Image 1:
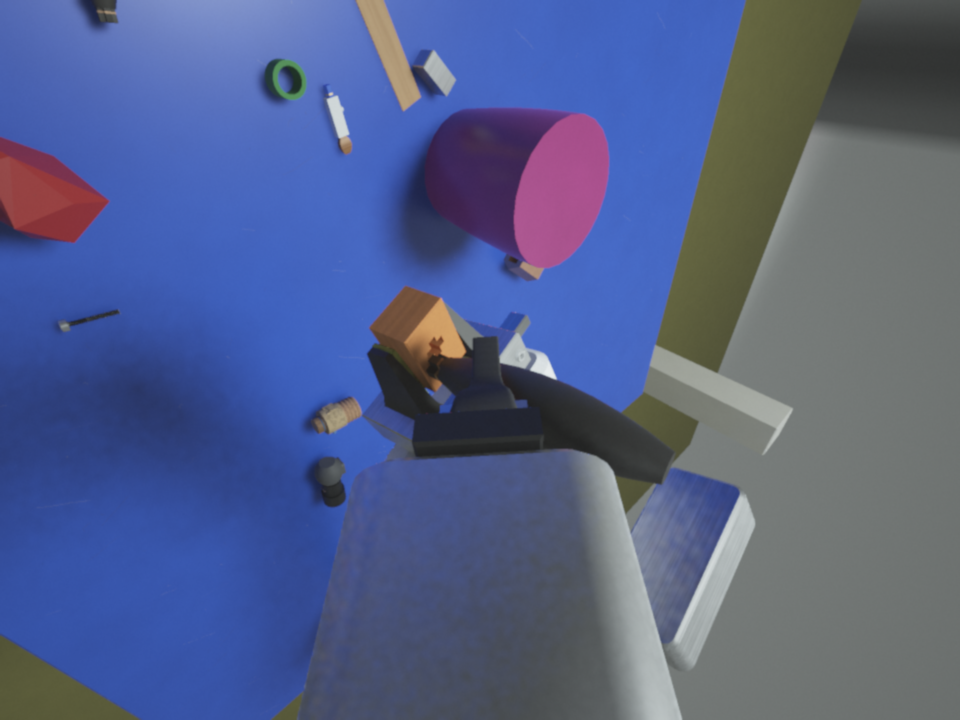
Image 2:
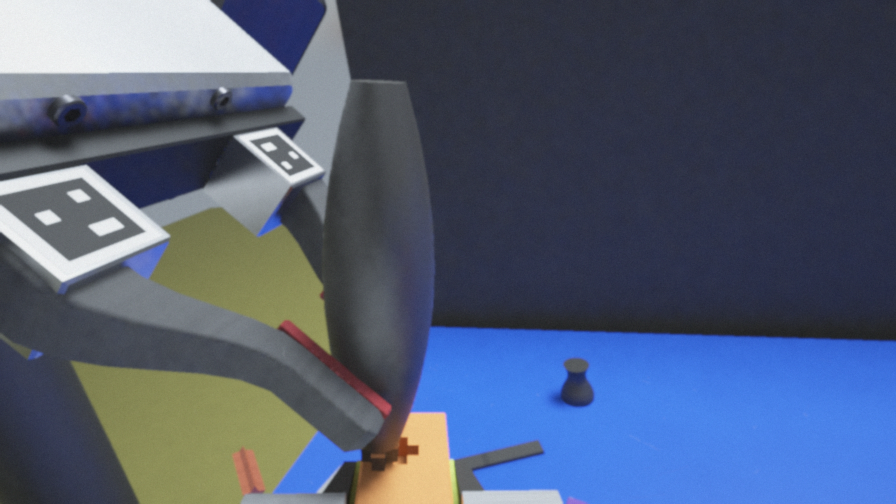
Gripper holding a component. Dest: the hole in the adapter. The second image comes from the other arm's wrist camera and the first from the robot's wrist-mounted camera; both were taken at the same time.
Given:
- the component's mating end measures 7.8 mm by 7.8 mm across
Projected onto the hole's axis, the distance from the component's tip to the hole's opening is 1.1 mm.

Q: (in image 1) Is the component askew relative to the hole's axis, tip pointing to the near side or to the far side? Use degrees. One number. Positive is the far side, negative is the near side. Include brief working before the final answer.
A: If it were straight, the component would be seen about 55° from end-on
It's seen about 55° from end-on
Its back end leans 55 - 55 = 0°
=> 0
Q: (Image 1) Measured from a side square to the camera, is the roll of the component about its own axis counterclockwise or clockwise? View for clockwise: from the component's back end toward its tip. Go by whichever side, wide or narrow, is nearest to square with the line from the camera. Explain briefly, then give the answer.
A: Across its tip, its midline runs from x=426, y=373 to x=440, y=355
Square to the camera, that would run from x=428, y=375 to x=438, y=353
So it's rolled about 24° clockwise
=> clockwise
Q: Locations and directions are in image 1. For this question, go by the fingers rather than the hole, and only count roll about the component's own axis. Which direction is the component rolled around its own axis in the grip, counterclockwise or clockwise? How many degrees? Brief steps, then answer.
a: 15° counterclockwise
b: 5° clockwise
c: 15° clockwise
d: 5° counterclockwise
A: Across its tip, its midline runs from x=426, y=373 to x=440, y=355
Square in the fingers, that would run from x=425, y=371 to x=441, y=357
So it's rolled about 15° counterclockwise
=> a
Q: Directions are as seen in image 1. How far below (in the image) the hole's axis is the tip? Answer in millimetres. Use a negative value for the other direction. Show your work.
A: Tip at x=433, y=364, hole at x=435, y=347
Gap along the axis ≈ 1.1 mm
Pushed straight in, it lands at x=431, y=363
Its miss has a component of 16.2 px toward the bottom of the picture
Scale that way ≈ 3.07 px/mm
Offset = 16.2 / 3.07 = 5.3 mm
=> 5.3
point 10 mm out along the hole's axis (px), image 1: x=459, y=357
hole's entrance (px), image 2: x=400, y=450
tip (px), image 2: x=380, y=457
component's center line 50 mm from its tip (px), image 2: x=379, y=238
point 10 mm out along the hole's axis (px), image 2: x=401, y=414
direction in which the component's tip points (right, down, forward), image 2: [-0.04, 0.93, 0.37]
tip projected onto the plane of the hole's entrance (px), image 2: x=380, y=461
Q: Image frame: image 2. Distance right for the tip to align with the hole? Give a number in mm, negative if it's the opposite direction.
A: 4.5
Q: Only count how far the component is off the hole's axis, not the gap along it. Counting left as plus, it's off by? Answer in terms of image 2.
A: 4.5 mm
